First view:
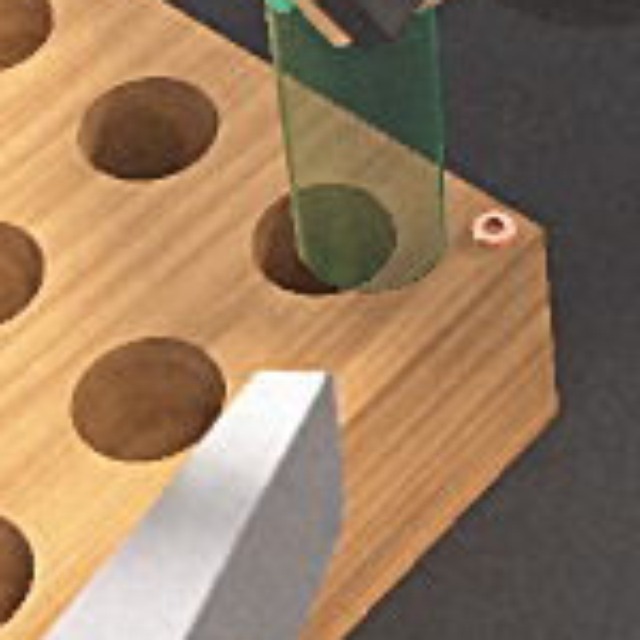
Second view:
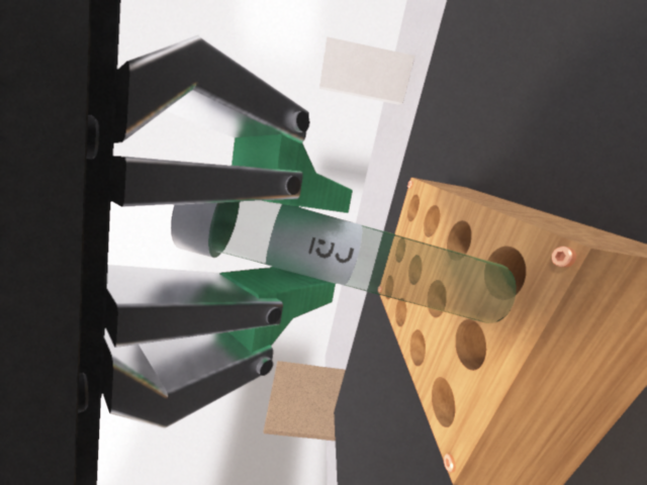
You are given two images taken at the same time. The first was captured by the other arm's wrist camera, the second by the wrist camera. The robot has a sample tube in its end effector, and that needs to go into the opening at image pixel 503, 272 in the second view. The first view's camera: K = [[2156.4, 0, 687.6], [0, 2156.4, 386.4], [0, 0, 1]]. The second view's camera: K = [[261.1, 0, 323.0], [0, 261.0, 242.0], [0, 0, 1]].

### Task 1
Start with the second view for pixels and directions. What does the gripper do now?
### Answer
Tilt the sample tube's rear end 6° down in the image, pivoting on its tip. Shift the sample tube 9 mm up in the image and 13 mm away from the camera. Then slide it straight in.
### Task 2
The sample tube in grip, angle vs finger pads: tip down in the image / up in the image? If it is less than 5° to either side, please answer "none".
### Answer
down
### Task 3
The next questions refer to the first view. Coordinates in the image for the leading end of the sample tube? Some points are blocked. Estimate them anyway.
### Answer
(372, 242)
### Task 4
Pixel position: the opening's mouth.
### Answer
(323, 238)
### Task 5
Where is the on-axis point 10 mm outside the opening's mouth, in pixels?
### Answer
(315, 197)
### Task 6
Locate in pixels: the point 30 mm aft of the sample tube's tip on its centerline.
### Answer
(358, 89)
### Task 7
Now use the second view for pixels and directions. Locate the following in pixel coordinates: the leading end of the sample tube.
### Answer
(493, 293)
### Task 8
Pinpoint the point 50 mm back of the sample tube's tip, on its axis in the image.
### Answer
(365, 258)
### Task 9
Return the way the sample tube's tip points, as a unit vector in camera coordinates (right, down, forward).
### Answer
[0.96, 0.27, 0.08]
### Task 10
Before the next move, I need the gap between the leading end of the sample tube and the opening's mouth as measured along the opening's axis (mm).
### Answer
13 mm
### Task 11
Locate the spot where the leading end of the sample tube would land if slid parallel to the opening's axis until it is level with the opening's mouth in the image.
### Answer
(525, 298)
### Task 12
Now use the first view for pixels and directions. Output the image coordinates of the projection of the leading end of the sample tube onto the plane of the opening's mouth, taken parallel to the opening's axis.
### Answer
(382, 296)
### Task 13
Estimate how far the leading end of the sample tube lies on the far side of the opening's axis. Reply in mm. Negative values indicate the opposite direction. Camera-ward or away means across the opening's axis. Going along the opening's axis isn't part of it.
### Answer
-13
